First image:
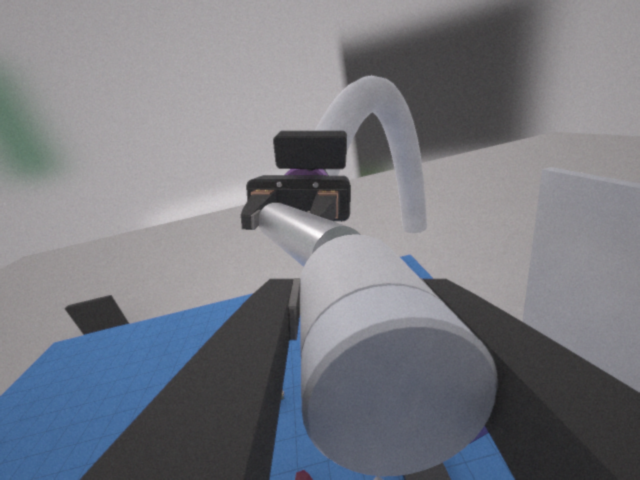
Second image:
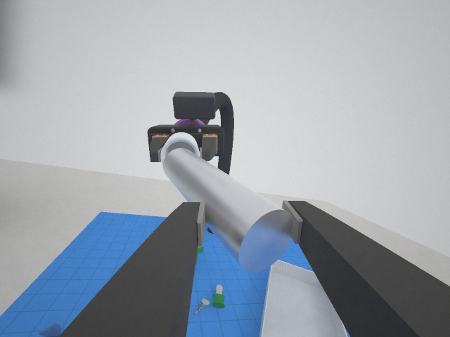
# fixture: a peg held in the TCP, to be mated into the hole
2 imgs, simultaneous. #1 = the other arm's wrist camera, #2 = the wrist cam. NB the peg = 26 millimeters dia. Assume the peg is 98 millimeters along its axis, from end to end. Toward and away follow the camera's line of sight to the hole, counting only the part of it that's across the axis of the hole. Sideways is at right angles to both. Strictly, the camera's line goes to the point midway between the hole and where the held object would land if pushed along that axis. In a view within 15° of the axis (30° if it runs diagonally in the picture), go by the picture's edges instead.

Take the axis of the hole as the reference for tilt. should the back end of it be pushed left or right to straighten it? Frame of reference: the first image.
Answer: right
